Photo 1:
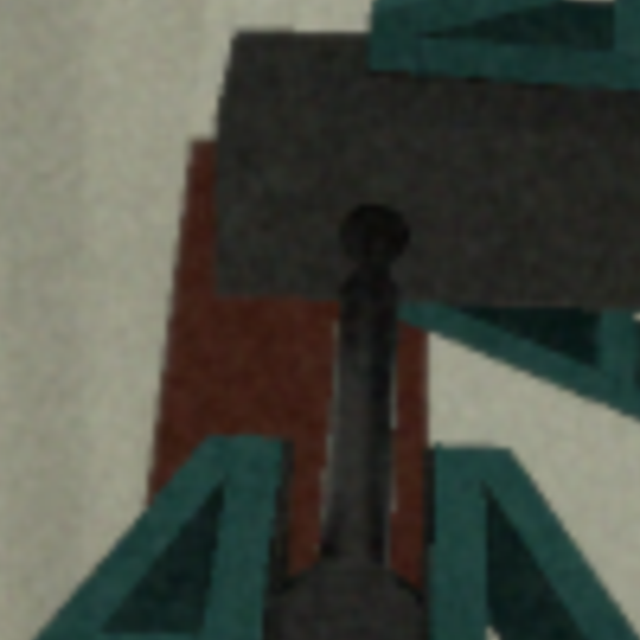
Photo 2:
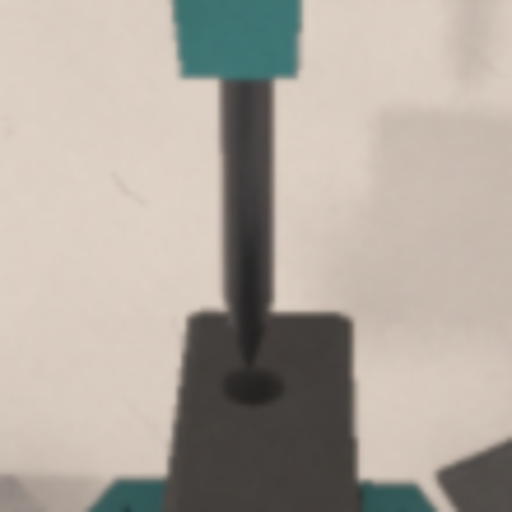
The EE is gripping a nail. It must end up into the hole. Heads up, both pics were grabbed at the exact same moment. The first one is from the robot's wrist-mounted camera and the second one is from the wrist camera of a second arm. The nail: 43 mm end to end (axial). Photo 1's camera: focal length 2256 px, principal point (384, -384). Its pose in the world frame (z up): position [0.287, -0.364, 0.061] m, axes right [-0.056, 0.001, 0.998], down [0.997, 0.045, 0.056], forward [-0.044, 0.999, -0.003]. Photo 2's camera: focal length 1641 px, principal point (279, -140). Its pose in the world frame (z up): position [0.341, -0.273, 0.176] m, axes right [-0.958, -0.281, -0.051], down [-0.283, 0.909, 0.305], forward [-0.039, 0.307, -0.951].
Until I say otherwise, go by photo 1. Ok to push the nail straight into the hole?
Yes. It's lined up and straight, so guide it straight in.

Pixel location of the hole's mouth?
(373, 235)

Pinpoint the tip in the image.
(372, 251)

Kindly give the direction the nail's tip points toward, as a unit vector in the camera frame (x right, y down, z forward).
[0.03, -0.24, 0.97]

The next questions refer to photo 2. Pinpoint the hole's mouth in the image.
(252, 386)

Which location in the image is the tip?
(249, 366)

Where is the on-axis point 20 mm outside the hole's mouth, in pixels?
(252, 164)

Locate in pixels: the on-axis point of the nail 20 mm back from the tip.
(247, 142)

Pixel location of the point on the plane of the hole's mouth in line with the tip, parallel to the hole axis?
(249, 386)

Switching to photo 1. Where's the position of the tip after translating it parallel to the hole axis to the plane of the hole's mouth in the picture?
(373, 238)
